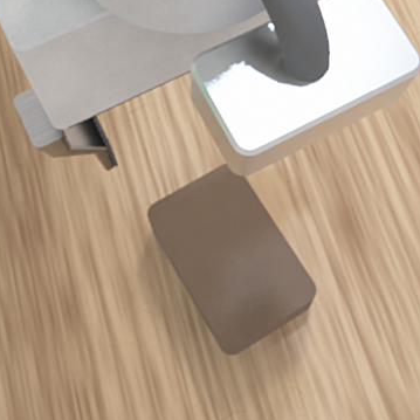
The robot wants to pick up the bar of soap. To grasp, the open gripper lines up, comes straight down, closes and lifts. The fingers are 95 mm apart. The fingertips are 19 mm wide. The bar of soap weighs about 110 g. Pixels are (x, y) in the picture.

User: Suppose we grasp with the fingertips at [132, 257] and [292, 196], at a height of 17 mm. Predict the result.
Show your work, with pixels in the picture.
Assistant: Way in: clear.
The fingers overlap it by 9 mm from their tips.
Width at the pads: 60 mm
Once gripped, the pads press on it about 10° from head-on.
Weight: about 110 g
Center of mass: [230, 257], 19 mm horizontally from the middle of where it's gripped
The pads can hold that.
Answer: It's held firmly, and lifts cleanly.
